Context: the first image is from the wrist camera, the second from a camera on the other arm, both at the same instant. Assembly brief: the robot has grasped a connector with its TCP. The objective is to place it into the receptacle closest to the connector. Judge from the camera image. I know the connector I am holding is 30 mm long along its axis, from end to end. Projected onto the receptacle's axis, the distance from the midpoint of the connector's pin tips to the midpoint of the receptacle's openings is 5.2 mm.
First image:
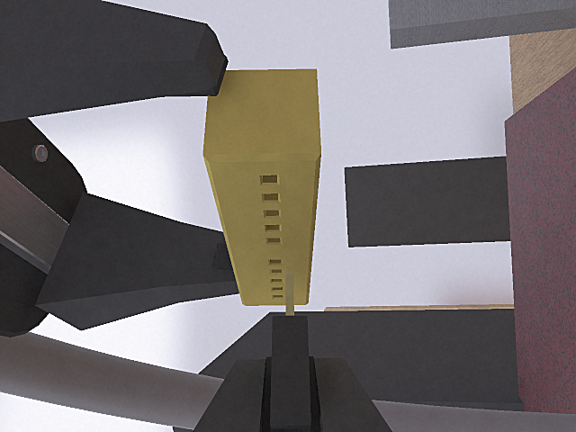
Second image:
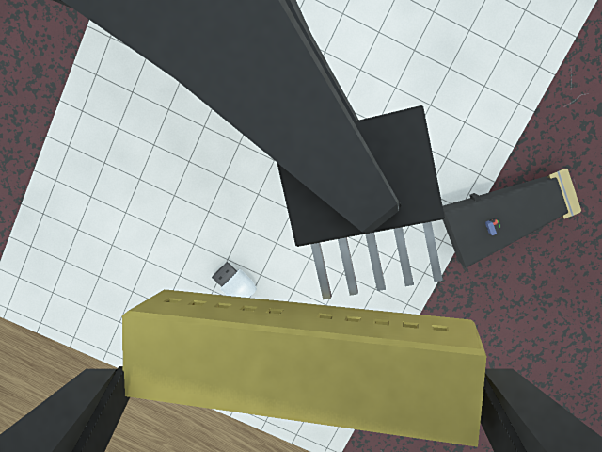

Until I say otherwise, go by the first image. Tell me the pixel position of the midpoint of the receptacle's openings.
(276, 281)
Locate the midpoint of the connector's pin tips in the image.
(290, 303)
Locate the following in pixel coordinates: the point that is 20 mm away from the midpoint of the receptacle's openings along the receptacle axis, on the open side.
(277, 378)
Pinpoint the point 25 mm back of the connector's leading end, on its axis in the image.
(290, 425)
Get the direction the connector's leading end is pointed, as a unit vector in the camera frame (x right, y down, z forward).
[0.00, -0.72, 0.69]
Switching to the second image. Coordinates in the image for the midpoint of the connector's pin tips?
(381, 289)
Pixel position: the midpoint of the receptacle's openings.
(381, 321)
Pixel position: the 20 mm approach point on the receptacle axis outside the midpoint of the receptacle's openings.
(388, 210)
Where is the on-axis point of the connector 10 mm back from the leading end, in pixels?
(370, 236)
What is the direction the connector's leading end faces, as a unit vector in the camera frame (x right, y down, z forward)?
[0.22, 0.97, 0.11]
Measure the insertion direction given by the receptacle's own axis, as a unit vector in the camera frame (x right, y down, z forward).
[-0.04, 0.99, 0.15]
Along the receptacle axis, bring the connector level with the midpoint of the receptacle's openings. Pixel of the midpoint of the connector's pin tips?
(379, 316)
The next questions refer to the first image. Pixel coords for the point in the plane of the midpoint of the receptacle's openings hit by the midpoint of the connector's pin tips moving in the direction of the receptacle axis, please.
(289, 280)
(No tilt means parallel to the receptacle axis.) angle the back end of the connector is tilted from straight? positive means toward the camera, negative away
+14.9°
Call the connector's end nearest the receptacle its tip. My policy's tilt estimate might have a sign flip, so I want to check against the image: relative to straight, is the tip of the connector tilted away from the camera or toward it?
The tip is tilted away from the camera.
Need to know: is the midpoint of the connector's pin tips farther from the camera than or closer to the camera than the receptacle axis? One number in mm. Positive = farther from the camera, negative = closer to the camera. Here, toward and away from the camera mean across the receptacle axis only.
-0.5
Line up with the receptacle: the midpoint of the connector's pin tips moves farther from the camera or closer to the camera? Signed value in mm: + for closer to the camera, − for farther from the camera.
-0.5
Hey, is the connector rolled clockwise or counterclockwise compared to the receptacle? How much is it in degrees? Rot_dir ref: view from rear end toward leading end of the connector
0.0°
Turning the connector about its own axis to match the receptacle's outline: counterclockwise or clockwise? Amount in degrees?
0.0°
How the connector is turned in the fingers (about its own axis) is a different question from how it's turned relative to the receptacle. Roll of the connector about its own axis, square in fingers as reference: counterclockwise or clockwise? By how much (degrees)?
clockwise, 0.2°
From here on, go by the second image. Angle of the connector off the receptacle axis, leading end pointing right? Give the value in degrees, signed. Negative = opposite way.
14.9
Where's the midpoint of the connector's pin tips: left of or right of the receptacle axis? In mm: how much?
left, 0.4 mm
